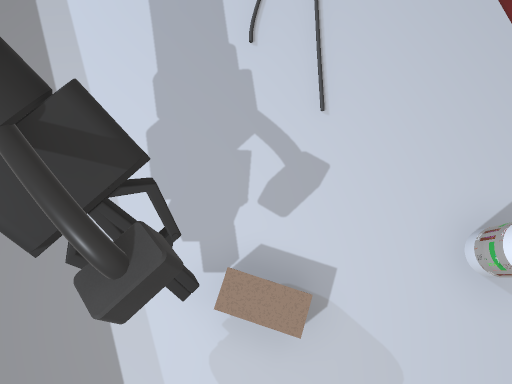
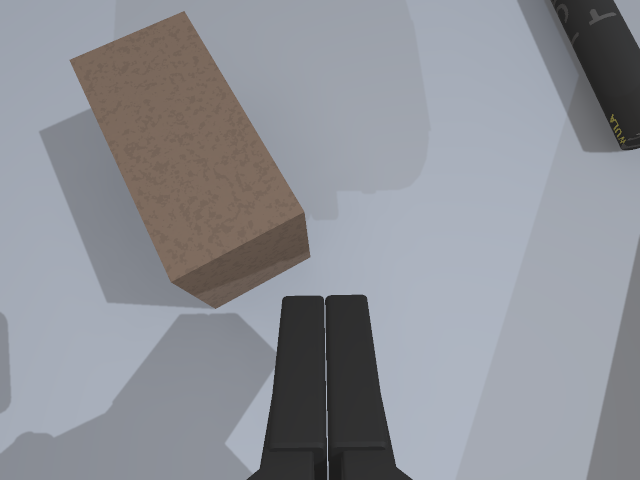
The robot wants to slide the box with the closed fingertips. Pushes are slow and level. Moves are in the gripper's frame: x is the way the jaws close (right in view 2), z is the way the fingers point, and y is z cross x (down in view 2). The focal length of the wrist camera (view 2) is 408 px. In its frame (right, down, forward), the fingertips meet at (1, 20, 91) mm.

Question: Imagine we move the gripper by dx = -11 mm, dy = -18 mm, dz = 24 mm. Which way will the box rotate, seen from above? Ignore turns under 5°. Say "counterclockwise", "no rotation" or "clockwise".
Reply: counterclockwise

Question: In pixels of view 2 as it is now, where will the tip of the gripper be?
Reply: (276, 204)

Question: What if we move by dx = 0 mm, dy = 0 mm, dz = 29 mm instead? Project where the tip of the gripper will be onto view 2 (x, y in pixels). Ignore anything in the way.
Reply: (323, 250)
